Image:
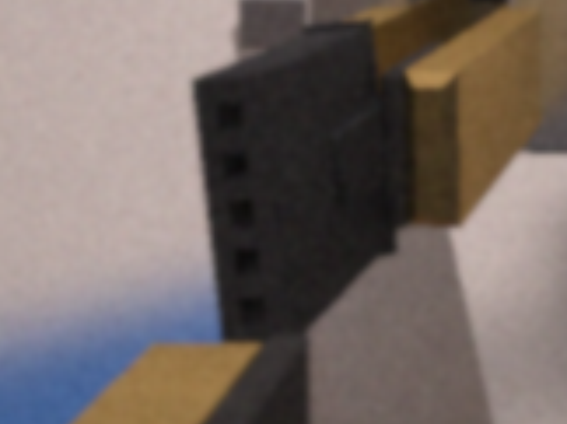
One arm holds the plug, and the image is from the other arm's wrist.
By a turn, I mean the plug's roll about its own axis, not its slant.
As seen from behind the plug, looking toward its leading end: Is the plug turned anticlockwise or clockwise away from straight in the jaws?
Clockwise
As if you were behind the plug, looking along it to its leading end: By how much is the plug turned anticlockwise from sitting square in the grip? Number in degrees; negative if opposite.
-5.8
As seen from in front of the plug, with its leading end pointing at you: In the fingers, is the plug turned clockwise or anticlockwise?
Anticlockwise
